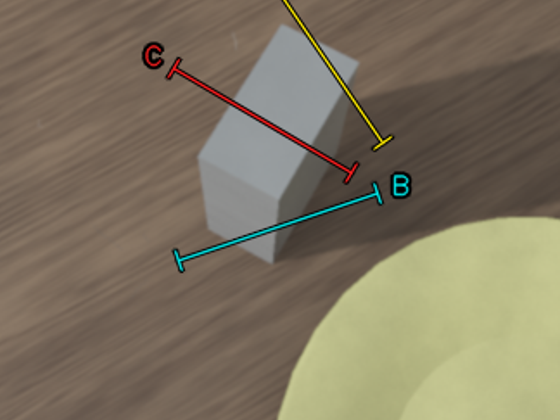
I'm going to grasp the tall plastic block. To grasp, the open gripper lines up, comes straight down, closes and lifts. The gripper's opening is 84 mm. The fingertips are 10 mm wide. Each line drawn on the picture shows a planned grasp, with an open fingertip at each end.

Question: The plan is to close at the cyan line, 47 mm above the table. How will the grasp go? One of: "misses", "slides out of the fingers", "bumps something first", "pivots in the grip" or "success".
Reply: slides out of the fingers
